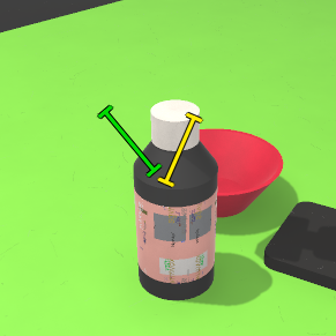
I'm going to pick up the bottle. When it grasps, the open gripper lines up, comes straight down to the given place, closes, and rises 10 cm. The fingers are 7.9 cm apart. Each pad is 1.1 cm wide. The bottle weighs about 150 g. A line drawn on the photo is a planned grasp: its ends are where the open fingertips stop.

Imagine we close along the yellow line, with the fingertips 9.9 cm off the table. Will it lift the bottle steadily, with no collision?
Yes.
